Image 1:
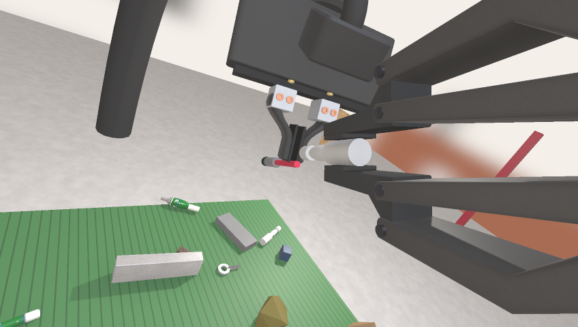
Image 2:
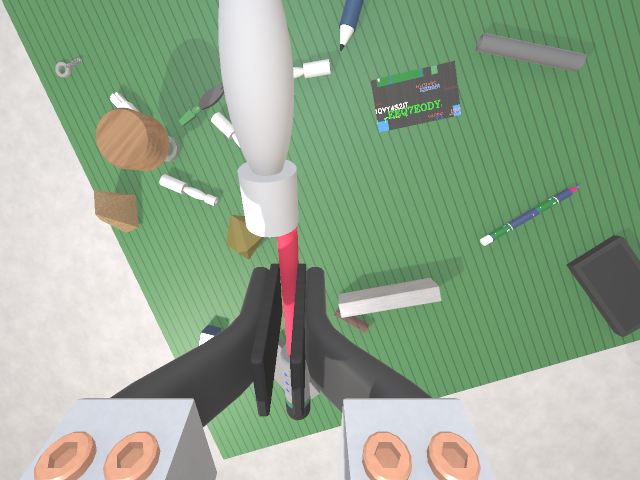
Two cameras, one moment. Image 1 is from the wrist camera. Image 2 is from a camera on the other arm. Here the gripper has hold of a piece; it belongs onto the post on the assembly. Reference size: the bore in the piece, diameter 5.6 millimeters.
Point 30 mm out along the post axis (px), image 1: (314, 165)
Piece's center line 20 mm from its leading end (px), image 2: (262, 122)
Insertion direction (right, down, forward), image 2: [0.00, 0.80, 0.60]
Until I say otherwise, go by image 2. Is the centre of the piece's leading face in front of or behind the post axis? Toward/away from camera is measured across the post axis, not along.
In front
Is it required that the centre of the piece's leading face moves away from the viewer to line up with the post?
Yes
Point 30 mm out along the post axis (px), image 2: (278, 96)
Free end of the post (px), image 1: (297, 164)
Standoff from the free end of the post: 8 mm
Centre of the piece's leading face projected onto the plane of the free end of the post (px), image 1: (301, 153)
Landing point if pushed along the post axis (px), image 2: (275, 252)
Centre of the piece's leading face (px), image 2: (272, 222)
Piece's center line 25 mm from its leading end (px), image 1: (321, 152)
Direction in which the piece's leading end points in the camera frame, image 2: [0.00, 0.80, 0.60]
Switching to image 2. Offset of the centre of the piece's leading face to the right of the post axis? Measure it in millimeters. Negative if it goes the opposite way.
-3
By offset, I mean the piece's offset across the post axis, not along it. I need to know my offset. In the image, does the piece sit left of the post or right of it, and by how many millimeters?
Left of it, 3 mm
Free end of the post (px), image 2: (286, 228)
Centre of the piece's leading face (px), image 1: (305, 153)
